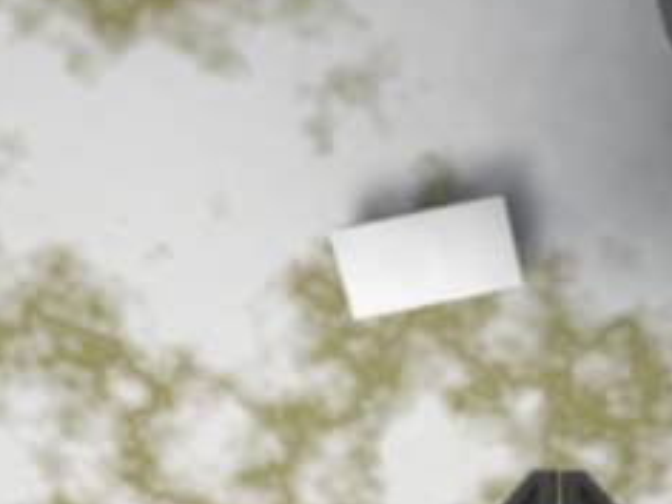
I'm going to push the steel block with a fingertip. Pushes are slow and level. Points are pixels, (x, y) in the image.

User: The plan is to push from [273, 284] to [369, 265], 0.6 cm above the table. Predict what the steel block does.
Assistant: It slides along with almost no turn.
